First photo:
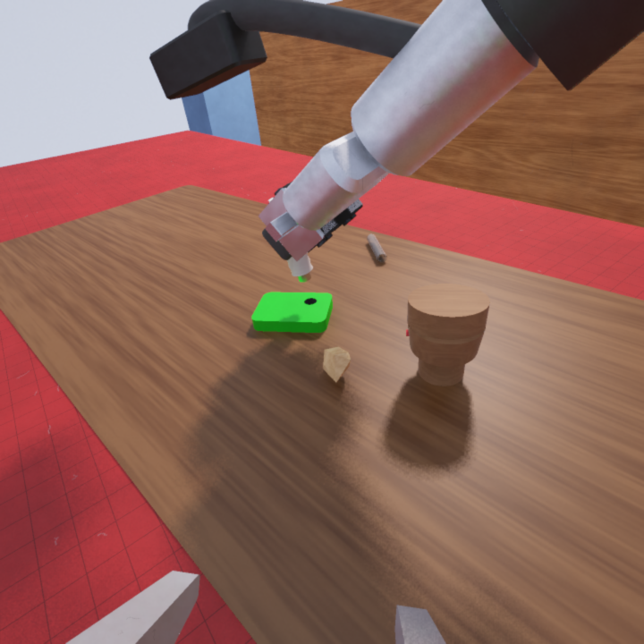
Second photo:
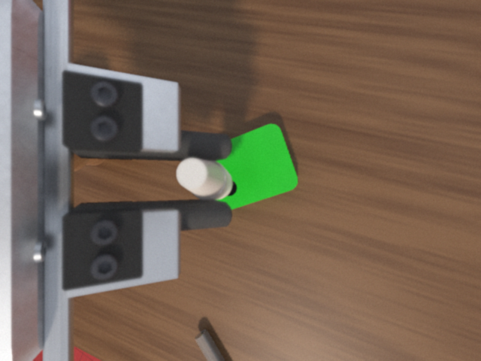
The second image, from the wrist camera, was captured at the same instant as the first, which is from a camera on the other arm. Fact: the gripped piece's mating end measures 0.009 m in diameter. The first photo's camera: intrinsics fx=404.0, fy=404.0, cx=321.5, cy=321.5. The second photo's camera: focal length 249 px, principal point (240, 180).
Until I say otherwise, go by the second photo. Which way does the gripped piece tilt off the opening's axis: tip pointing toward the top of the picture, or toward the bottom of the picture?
down
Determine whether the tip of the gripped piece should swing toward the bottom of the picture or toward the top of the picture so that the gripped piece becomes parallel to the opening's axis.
up
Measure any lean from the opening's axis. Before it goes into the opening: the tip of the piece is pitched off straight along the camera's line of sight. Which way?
Away from the lens
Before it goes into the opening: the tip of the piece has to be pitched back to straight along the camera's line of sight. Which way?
Toward the lens
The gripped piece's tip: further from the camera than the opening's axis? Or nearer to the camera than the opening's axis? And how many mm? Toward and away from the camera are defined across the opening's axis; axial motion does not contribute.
nearer, 0.4 mm
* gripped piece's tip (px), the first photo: (305, 279)
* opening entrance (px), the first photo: (310, 301)
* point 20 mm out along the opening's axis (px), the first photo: (307, 276)
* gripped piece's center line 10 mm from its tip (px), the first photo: (300, 266)
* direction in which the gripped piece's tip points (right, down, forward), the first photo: [0.30, 0.81, 0.50]
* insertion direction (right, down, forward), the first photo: [0.09, 0.82, 0.57]
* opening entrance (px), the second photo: (229, 187)
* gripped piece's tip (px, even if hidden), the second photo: (218, 183)
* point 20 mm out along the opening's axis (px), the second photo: (217, 189)
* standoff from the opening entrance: 19.2 mm
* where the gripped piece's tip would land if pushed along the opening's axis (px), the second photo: (229, 183)
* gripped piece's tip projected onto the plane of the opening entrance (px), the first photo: (308, 303)
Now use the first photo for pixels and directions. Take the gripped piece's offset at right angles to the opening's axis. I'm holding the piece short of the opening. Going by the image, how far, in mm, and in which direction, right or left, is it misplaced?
1.6 mm, left
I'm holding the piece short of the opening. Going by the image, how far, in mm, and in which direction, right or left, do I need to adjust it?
1.6 mm, right
